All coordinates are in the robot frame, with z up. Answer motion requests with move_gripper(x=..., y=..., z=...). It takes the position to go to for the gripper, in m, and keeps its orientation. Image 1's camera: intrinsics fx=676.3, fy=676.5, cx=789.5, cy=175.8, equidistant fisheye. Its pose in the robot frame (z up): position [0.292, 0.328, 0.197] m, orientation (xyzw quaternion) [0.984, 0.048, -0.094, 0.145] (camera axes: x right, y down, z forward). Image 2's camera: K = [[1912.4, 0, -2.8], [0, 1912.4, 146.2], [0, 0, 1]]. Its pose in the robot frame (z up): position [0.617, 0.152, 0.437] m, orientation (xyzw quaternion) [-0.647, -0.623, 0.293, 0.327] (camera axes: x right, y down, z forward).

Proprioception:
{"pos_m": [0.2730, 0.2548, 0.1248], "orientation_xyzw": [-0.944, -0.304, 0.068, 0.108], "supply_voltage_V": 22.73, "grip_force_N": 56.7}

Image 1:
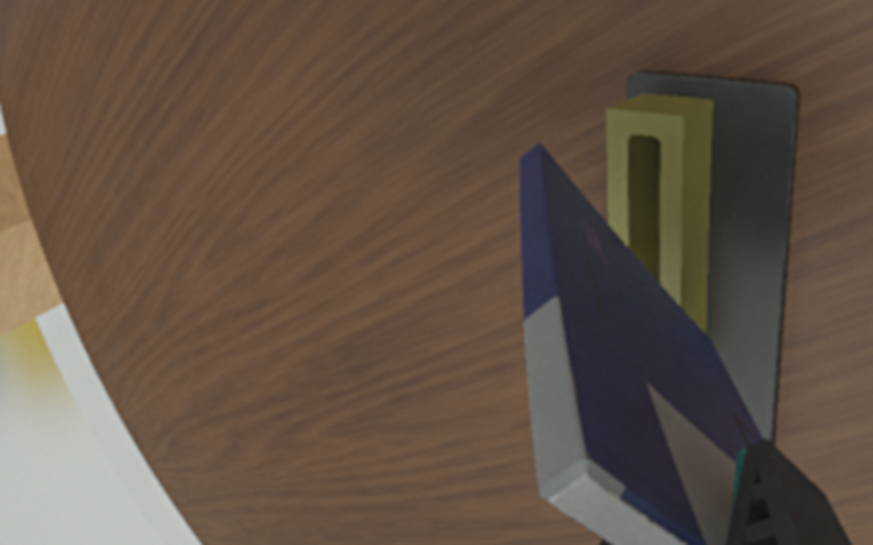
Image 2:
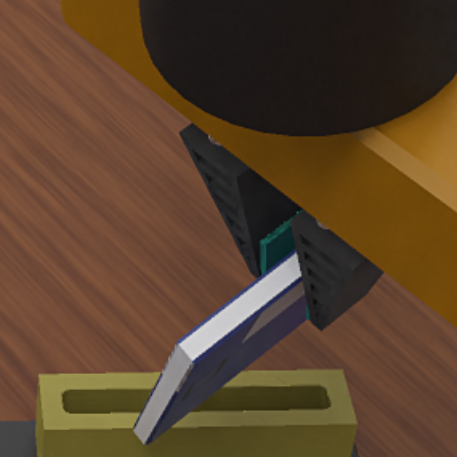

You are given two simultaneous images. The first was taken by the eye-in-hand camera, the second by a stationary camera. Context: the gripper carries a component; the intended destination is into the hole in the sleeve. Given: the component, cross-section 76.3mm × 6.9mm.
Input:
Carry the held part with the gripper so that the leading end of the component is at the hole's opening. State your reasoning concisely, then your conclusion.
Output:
Now at [0.2730, 0.2548, 0.1248]
Move by [-0.0011, -0.0111, -0.0177]
x: 0.2730 - 0.0011 = 0.2719
y: 0.2548 - 0.0111 = 0.2437
z: 0.1248 - 0.0177 = 0.1071
Answer: move_gripper(x=0.2719, y=0.2437, z=0.1071)

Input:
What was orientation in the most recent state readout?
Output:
[-0.944, -0.304, 0.068, 0.108]
